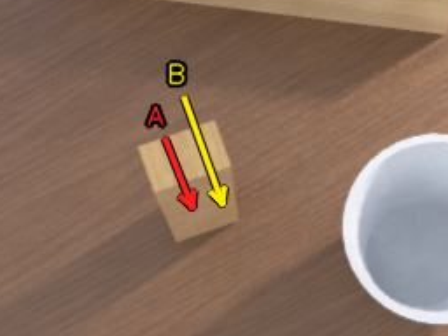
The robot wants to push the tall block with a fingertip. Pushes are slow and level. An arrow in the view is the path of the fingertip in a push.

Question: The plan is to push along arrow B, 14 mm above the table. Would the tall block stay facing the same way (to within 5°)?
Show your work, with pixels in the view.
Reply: The push goes from (184, 97) to (222, 203).
In the view, it goes mostly down.
The center of mass is at (193, 187). Projected to the push's height, it's at (199, 206).
The push's line passes right of the center of mass.
Pushing down, right of the center of mass, turns it clockwise.
Answer: No.
